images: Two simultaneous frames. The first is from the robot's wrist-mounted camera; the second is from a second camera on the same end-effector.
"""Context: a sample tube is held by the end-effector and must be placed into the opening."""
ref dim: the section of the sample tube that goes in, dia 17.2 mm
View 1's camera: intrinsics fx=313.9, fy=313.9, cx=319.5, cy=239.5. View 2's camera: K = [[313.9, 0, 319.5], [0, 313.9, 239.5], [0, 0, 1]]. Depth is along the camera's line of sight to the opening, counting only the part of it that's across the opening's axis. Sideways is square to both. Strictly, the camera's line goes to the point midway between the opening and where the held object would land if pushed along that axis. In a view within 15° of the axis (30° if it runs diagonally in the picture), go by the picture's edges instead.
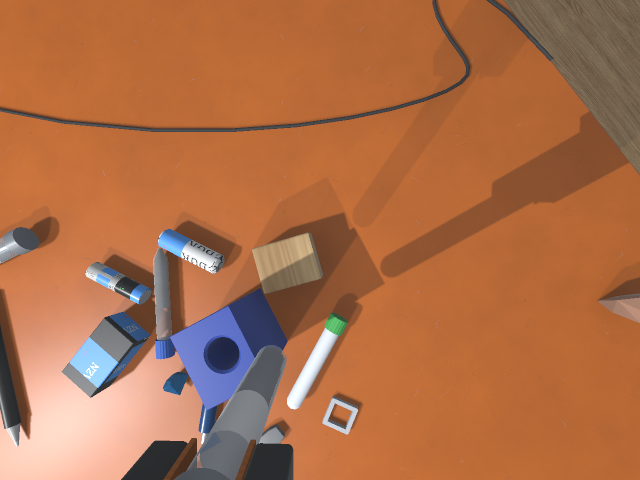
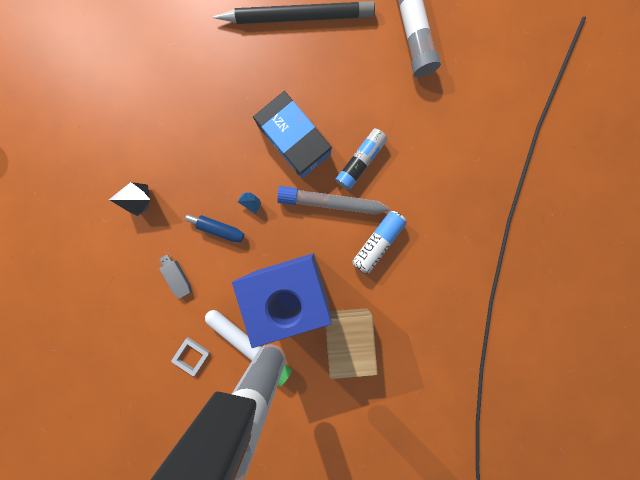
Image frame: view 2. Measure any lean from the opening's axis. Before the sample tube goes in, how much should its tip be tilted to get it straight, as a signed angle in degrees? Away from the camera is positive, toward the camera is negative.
+2°

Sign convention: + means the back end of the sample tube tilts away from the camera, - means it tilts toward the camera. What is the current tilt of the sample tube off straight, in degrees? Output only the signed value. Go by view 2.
+2

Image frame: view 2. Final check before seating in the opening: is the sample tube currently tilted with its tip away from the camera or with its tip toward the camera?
It is tilted with its tip 2° toward the camera.

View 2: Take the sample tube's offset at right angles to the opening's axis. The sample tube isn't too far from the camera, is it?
Yes, it is.

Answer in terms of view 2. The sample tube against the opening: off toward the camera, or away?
away

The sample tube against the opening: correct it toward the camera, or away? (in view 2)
toward the camera
